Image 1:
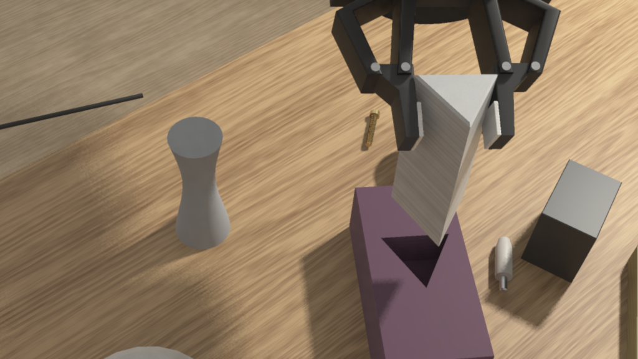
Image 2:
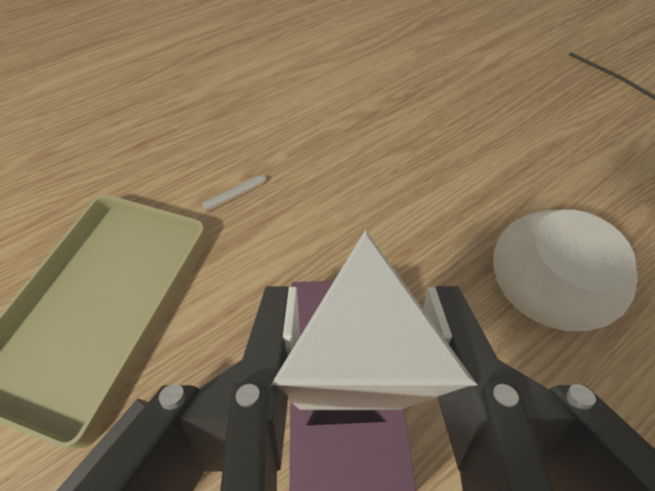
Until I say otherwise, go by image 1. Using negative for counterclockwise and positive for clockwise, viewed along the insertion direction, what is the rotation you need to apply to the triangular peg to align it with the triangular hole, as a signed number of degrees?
-2°
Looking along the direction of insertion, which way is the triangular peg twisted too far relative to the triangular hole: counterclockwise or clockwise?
clockwise
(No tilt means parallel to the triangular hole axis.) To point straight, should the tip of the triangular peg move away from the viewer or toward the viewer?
away
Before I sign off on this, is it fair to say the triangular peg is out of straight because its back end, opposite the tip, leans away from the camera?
Yes
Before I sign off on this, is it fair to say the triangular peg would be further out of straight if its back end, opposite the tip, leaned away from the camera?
Yes
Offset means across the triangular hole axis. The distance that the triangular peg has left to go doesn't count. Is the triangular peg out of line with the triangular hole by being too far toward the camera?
Yes
